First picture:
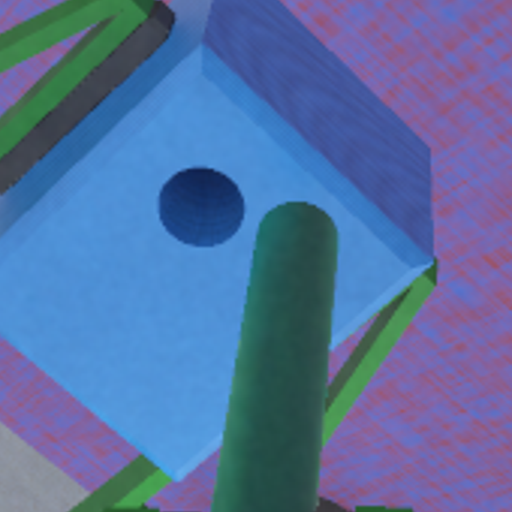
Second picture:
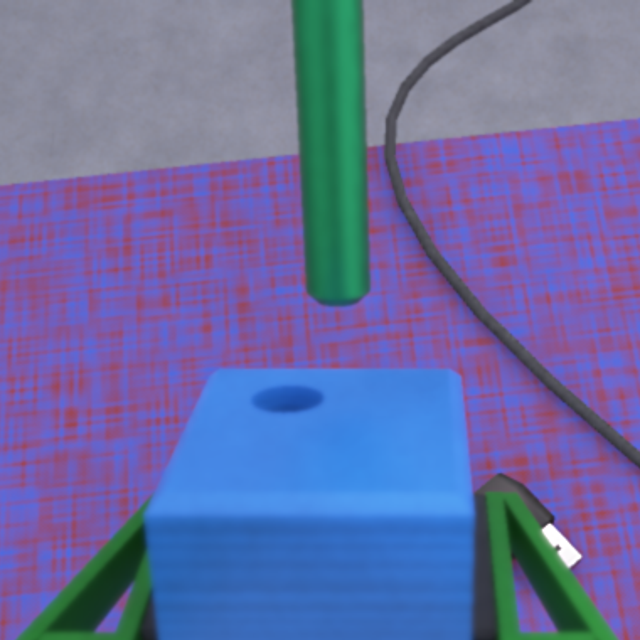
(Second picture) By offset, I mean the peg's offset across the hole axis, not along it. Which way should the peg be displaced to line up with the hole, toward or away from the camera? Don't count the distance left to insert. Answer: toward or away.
toward
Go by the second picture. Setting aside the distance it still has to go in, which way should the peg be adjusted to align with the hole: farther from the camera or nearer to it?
Nearer
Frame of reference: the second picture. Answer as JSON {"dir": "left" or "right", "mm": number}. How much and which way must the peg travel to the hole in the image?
{"dir": "left", "mm": 4.7}
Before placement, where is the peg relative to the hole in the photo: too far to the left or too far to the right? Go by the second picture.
It's too far to the right.
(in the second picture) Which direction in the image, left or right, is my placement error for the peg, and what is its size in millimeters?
Right, 4.7 mm
